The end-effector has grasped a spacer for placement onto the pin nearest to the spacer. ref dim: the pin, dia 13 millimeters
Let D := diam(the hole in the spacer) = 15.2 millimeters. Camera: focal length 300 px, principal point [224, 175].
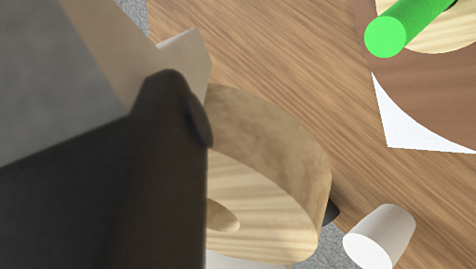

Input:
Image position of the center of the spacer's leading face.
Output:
[229, 163]
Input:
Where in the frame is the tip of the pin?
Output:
[384, 37]
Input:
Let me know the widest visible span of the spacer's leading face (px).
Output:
204 px
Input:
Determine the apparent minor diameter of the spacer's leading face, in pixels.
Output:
116 px
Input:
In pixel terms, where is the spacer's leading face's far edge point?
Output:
[200, 195]
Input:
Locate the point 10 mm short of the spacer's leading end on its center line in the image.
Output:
[213, 198]
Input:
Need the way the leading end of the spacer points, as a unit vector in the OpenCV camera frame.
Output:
[0.36, -0.78, 0.51]
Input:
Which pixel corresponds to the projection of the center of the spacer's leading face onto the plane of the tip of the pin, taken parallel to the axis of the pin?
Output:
[378, 38]
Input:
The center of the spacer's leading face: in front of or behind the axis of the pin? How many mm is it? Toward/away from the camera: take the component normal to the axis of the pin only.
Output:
Behind, 1.3 mm
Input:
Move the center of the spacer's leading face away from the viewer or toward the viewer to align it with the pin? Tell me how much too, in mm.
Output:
Toward, 1.3 mm
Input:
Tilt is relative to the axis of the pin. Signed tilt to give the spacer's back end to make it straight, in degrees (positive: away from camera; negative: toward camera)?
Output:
+11.1°
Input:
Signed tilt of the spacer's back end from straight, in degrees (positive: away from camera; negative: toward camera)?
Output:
-11.1°
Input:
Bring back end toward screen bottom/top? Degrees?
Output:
Toward screen top, 20.7°
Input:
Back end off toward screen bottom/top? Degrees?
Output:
Toward screen bottom, 20.7°
